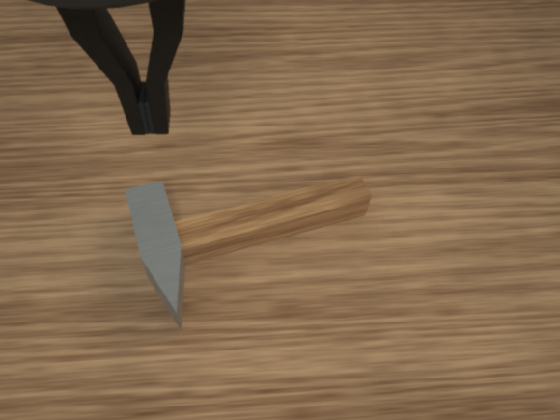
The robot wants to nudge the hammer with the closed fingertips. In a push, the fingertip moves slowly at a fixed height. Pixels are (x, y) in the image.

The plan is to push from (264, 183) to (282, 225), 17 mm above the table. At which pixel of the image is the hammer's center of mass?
(168, 239)

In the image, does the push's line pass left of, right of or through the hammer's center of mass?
Right of it

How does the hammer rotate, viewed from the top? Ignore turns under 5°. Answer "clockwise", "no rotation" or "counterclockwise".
clockwise
